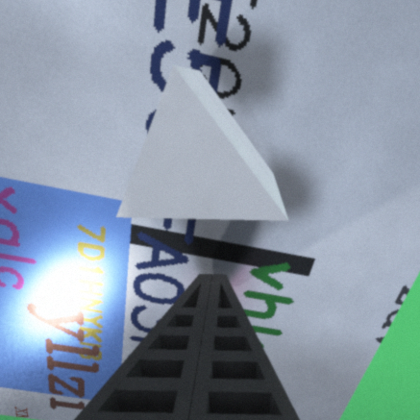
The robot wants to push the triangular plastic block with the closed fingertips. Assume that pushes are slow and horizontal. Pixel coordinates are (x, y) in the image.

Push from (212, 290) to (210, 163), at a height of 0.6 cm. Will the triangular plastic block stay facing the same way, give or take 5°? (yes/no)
yes
